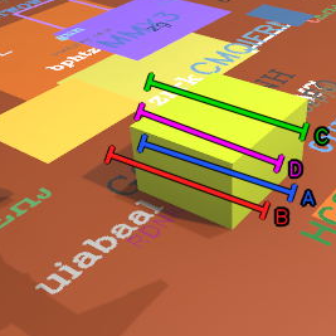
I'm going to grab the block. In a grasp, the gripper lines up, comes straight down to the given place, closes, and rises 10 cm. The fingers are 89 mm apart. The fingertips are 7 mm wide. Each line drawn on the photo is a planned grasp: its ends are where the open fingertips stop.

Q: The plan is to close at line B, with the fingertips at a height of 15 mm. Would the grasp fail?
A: No
